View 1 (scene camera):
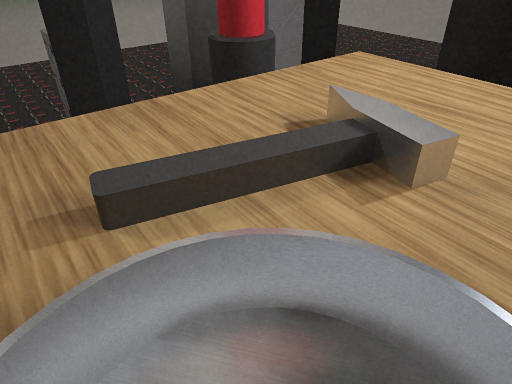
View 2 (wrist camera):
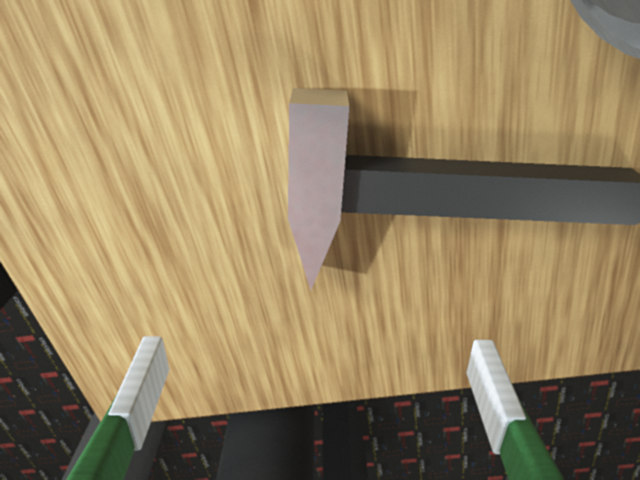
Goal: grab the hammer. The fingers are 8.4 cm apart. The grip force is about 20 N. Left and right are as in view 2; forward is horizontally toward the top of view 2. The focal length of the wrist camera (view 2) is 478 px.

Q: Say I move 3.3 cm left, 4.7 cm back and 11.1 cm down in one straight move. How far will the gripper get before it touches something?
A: All the way

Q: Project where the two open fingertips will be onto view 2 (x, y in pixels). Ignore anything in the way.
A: [178, 265] and [337, 267]

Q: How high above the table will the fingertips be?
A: 4.4 cm

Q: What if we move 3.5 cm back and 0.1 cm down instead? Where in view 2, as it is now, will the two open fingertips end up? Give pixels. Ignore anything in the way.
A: [185, 432] and [451, 435]

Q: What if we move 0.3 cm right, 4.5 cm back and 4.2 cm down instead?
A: [222, 358] and [431, 360]
